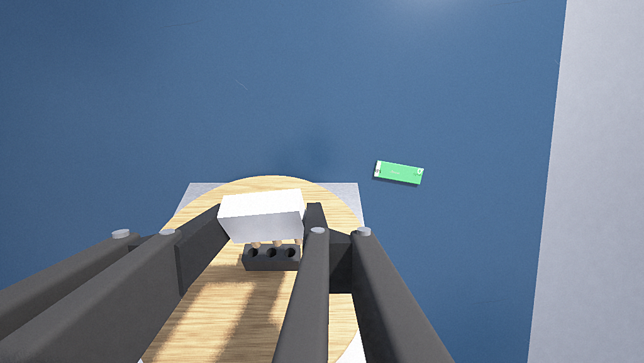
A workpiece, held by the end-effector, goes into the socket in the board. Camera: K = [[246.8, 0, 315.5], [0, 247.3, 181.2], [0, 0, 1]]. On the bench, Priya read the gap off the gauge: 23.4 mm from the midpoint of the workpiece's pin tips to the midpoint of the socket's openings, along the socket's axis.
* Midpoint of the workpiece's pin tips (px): [277, 243]
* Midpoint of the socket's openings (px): [271, 251]
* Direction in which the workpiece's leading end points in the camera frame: [0.13, 0.69, 0.71]
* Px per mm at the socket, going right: 1.6
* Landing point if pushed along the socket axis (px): [282, 262]

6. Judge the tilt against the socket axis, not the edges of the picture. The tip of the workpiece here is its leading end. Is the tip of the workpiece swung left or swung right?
It's swung right.

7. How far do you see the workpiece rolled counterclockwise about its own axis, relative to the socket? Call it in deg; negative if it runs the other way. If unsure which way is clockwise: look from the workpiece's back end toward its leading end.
1

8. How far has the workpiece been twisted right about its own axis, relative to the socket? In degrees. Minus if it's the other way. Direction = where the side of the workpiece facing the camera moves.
1

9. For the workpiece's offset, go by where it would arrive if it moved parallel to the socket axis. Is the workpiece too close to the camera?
Yes.
